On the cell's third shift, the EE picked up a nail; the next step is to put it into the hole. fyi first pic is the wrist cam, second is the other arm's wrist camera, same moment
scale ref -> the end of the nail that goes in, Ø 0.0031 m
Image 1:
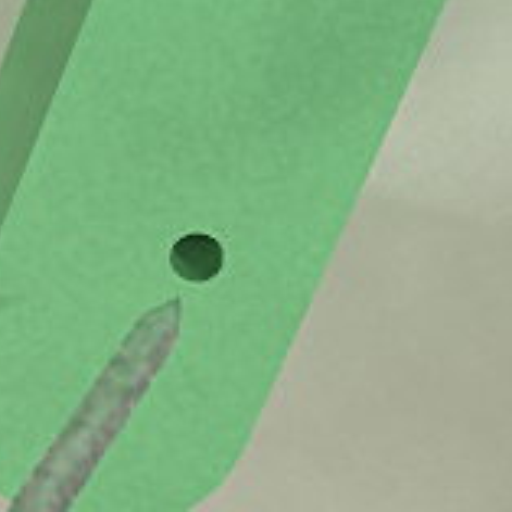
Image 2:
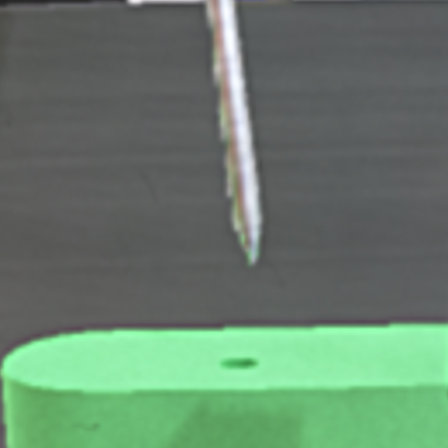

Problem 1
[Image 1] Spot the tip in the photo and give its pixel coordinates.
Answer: (178, 299)

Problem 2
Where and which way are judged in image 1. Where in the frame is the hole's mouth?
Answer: (196, 257)

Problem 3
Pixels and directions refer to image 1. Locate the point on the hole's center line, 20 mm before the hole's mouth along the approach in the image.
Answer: (210, 407)

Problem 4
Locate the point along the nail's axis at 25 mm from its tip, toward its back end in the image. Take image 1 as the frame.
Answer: (48, 494)

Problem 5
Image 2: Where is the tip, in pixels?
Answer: (252, 263)

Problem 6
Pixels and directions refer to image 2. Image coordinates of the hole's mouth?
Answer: (239, 363)

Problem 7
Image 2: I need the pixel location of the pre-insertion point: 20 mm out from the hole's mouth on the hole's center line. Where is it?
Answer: (234, 175)

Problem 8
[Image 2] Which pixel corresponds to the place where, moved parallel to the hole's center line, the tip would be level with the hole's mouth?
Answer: (255, 356)

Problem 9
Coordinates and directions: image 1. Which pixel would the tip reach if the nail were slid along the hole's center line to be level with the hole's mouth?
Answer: (173, 228)

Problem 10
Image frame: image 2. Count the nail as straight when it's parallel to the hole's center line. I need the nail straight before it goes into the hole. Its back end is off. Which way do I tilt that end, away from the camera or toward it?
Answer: Toward the camera.

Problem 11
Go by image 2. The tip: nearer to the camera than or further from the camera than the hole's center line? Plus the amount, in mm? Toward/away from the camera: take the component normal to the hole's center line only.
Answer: further, 2.5 mm

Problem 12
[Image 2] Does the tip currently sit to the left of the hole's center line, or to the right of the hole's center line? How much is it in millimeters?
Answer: right, 1.7 mm

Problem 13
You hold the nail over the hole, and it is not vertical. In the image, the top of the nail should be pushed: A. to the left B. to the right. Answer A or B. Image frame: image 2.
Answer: B

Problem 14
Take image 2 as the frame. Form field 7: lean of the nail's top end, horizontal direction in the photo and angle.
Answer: Left, 6°

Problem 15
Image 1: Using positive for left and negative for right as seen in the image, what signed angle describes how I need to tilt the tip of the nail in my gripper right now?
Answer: 20°

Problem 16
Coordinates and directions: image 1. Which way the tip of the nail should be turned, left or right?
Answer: It should be turned to the left.

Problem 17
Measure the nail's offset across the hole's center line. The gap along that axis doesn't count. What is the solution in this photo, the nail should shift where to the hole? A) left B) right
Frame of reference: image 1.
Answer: B
